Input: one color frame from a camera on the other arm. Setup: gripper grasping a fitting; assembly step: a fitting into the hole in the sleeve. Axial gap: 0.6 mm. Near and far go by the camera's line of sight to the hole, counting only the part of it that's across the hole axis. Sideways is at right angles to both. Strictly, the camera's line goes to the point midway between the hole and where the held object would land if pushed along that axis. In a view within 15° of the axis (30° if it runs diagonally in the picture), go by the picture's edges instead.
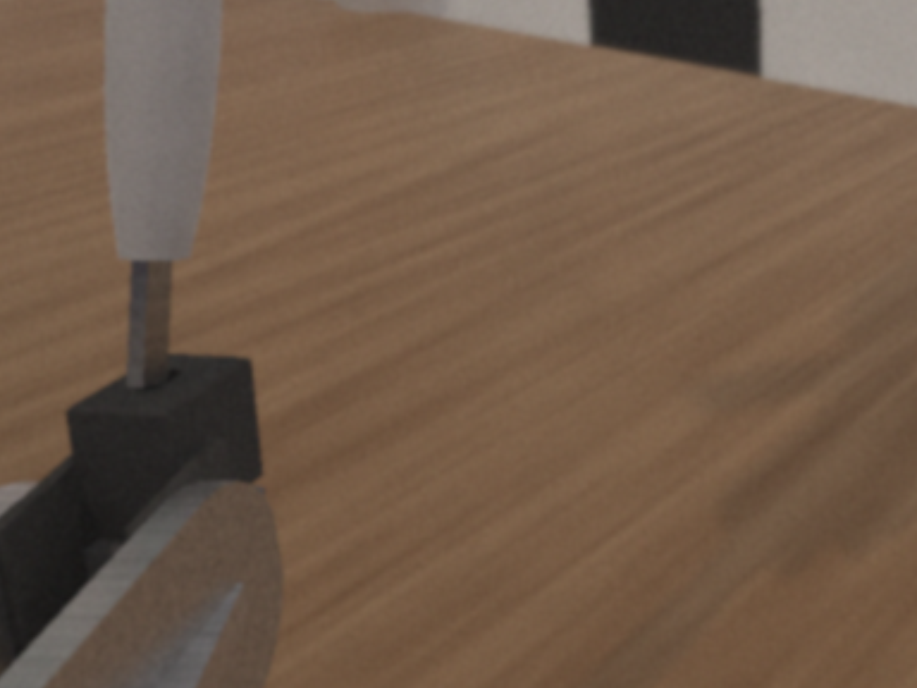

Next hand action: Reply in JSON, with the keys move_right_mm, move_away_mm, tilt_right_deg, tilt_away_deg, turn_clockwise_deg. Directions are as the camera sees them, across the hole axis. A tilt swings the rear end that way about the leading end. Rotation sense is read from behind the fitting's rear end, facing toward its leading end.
{"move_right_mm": 1.1, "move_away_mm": 2.2, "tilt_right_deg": -8, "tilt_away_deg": -9, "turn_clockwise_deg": 0}
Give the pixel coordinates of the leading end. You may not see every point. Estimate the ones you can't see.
[149, 384]
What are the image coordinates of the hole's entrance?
[162, 379]
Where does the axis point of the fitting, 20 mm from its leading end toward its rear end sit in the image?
[158, 161]
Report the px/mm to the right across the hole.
12.5
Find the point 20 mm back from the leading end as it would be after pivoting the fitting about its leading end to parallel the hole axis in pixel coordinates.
[123, 166]
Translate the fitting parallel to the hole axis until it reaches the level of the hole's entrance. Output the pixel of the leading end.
[150, 390]
